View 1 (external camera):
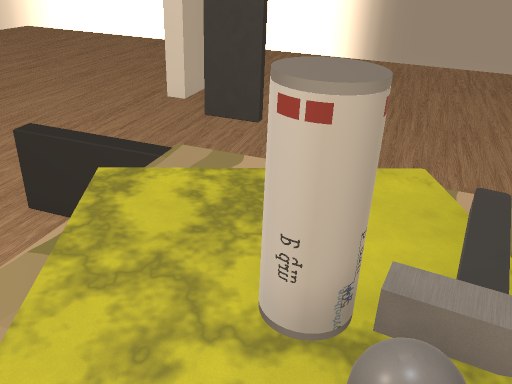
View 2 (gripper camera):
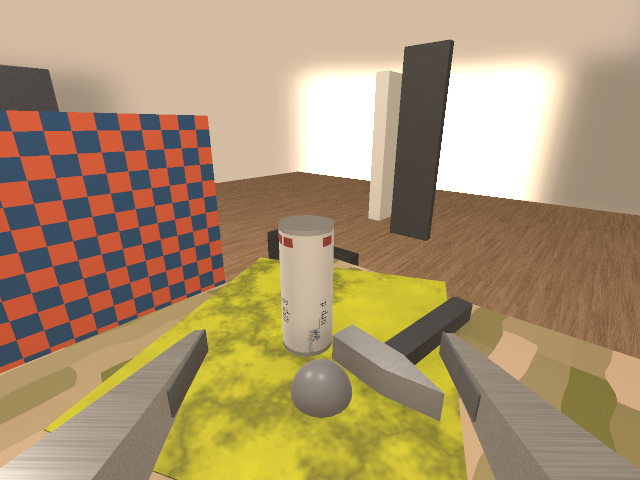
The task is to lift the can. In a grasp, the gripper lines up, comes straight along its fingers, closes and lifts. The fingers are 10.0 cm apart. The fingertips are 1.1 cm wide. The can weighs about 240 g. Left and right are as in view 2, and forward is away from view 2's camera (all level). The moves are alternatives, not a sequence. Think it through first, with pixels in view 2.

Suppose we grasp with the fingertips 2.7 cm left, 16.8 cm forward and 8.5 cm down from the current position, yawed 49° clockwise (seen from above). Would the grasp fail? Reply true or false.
Open fingertips: (267, 288) and (326, 329)
Their height above the table: 4.9 cm
Way in: clear.
The fingers overlap it by 1.0 cm from their tips.
They meet a corner or a slope.
That's too steep for friction to hold.
Answer: true

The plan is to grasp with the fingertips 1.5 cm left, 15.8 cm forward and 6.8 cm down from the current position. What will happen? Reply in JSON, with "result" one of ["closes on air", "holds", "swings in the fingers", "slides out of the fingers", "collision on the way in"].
Open fingertips: (254, 295) and (358, 296)
Their height above the table: 6.6 cm
Way in: clear.
The fingers overlap it by 0.5 cm from their tips.
They meet a corner or a slope.
That's too steep for friction to hold.
Answer: {"result": "slides out of the fingers"}

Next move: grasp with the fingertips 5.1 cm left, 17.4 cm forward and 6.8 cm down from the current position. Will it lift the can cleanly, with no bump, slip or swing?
Open fingertips: (221, 287) and (320, 288)
Their height above the table: 6.7 cm
Way in: a finger hits the can at (320, 301).
Answer: No

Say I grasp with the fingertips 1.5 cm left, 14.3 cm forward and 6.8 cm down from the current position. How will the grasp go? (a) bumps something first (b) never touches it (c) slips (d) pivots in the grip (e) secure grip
Open fingertips: (250, 304) and (359, 305)
Their height above the table: 6.6 cm
Way in: clear.
Between the pads: nothing. They close 1.0 cm short of it.
Answer: b

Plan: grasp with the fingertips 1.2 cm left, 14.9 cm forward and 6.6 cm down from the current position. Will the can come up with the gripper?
Open fingertips: (254, 299) and (362, 300)
Their height above the table: 6.8 cm
Way in: clear.
Between the pads: nothing. They close 0.4 cm short of it.
Answer: No
